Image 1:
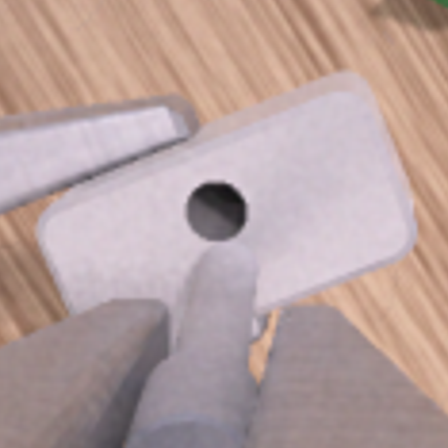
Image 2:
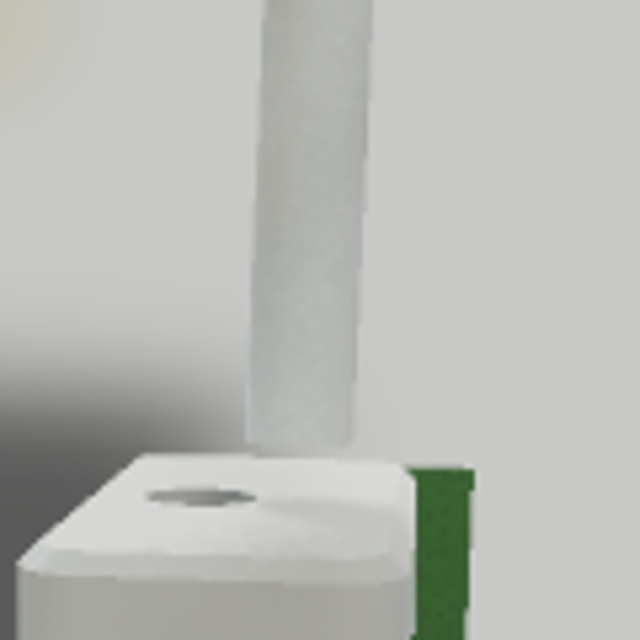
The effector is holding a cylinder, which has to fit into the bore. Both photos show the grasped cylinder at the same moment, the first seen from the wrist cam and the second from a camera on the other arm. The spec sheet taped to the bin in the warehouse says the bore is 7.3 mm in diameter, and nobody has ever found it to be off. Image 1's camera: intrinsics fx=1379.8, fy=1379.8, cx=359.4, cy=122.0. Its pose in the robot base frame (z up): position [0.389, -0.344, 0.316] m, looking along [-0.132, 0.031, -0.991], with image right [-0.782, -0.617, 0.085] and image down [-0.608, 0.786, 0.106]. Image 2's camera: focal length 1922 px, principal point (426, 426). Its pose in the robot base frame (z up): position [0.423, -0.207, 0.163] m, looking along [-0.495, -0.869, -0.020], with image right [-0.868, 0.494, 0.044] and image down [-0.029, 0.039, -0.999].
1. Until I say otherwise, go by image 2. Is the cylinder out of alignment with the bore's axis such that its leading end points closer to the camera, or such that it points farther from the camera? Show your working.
If it were straight, the cylinder would be seen about 83° from end-on
It's seen about 86° from end-on
Its tail end leans 86 - 83 = 3° farther from the camera, so its leading end points closer to the camera
So: Closer
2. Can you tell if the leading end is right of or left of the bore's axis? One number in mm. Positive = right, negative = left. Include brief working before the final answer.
Leading end at (298, 442), bore at (200, 496)
Gap along the axis ≈ 3.8 mm
Pushed straight in, it lands at (297, 501)
Its miss has a component of 96.4 px right
Scale that way ≈ 15.71 px/mm
Offset = 96.4 / 15.71 = 6.1 mm
So: +6.1
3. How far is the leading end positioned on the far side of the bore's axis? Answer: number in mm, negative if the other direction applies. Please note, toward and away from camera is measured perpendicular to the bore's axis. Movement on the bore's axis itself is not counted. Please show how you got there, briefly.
Image 2: leading end at (298, 442), bore at (200, 496)
Image 1: leading end at (227, 270), bore at (216, 211)
Let g be the gap along the axis, d the offset away from image 2's camera, and s the offset to the right in image 2
s ≈ 6.1 mm
In image 2 it looks 3.5 mm out along the axis: 0.99 g + 0.15 d = 3.5
In image 1 it looks 5.2 mm out along the axis: 0.22 g - 0.82 d + 0.53 s = 5.2
Solving: g = 3.7 mm, d = -1.4 mm
So: -1.4
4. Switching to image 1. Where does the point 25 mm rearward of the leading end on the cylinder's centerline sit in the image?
(216, 330)
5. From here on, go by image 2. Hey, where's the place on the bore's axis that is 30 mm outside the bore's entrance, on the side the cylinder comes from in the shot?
(209, 21)
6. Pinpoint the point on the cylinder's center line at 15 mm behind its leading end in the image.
(309, 205)
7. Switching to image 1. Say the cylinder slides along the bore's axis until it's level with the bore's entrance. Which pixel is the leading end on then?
(231, 262)
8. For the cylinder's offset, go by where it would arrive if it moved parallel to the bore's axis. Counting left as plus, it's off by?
-1.7 mm
